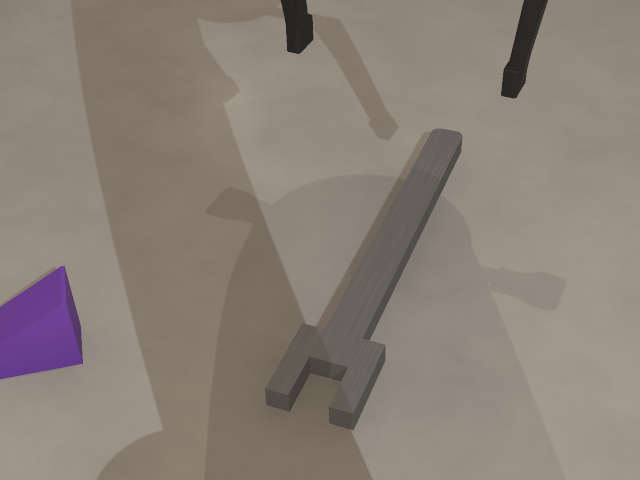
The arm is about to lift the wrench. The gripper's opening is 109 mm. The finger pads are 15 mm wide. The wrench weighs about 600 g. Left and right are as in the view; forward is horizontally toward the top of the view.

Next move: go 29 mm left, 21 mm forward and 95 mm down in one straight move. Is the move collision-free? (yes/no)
yes
